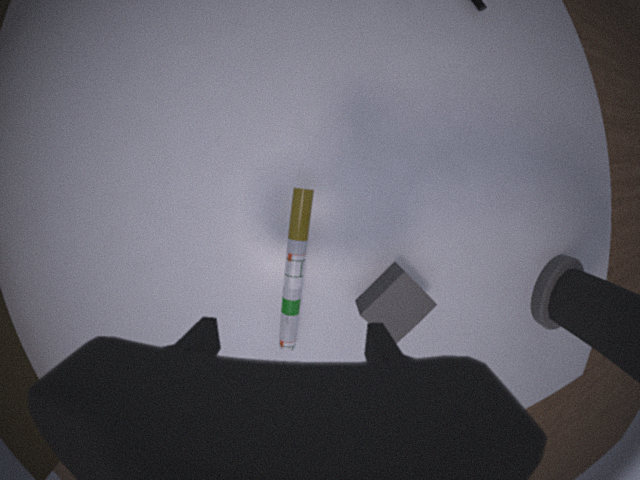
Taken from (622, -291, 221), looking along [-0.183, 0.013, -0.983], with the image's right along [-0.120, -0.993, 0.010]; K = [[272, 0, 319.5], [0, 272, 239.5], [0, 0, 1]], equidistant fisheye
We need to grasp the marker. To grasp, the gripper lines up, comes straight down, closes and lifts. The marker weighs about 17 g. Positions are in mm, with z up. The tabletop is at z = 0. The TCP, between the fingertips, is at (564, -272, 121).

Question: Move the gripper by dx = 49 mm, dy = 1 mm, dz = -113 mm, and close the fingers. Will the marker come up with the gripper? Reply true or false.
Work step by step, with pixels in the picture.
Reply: Open fingertips: (254, 205) and (334, 206)
Their height above the table: 8 mm
Way in: clear.
The fingers overlap it by 8 mm from their tips.
Width at the pads: 16 mm
Once gripped, the pads press on it about 5° from head-on.
Weight: about 17 g
Center of mass: (293, 274), 57 mm horizontally from the middle of where it's gripped
The pads can hold that.
Answer: true

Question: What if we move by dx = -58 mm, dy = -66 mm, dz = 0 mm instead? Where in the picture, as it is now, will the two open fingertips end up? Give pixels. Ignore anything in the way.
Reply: (376, 414) and (480, 398)

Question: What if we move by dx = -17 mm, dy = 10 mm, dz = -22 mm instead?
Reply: (223, 341) and (342, 346)

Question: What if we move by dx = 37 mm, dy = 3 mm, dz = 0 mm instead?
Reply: (192, 251) and (351, 255)
